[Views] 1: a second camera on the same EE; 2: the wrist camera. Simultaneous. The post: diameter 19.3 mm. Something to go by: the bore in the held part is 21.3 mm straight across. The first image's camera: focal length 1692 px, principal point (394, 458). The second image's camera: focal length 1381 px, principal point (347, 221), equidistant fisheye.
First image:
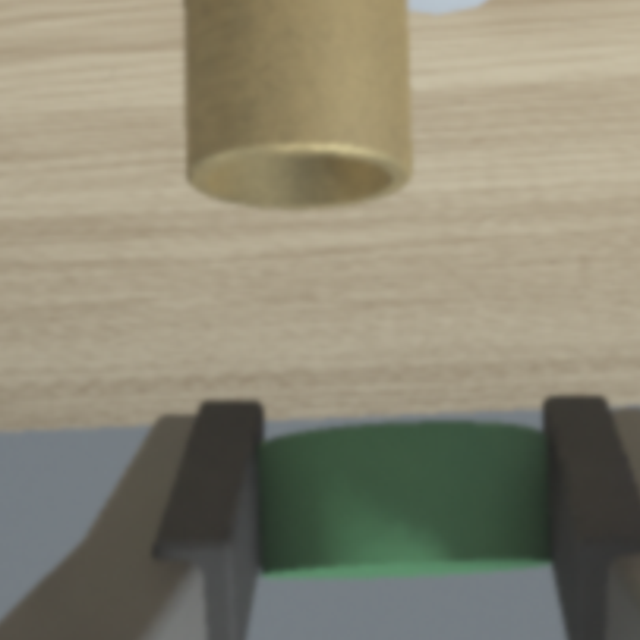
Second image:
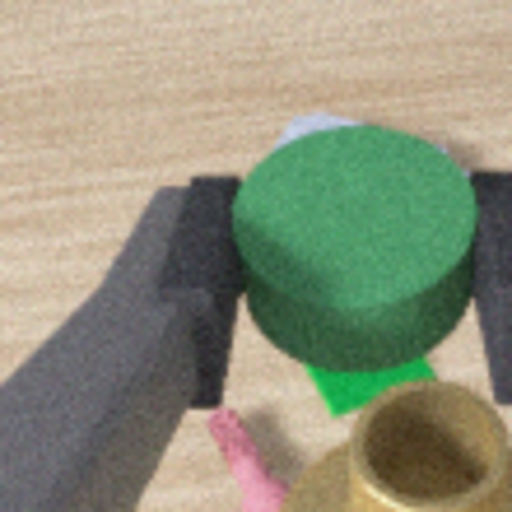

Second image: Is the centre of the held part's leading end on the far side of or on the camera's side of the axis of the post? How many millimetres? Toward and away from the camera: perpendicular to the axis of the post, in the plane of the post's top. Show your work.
The second image: leading end at (358, 280), post at (430, 443)
The first image: leading end at (401, 440), post at (299, 181)
Let g be the gap along the axis, d the offset away from the second image's camera, and s the offset to the right in the second image
s ≈ -8.3 mm
In the second image it looks 17.6 mm out along the axis: 0.54 g + 0.84 d + 0.04 s = 17.6
In the first image it looks 22.8 mm out along the axis: 0.96 g + 0.27 d + 0.01 s = 22.8
Solving: g = 21.8 mm, d = 7.4 mm
Final answer: 7.4 mm to the far side
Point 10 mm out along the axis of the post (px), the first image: (302, 296)
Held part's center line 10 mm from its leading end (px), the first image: (406, 553)
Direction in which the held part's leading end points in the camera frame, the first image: [-0.04, -0.99, 0.11]
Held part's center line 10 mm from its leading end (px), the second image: (354, 220)
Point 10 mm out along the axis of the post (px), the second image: (431, 396)
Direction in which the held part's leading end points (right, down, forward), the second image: [0.04, 0.66, 0.75]
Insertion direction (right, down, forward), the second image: [0.03, 0.67, 0.75]
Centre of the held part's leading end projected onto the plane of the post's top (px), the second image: (362, 392)
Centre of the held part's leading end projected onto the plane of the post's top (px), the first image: (394, 202)
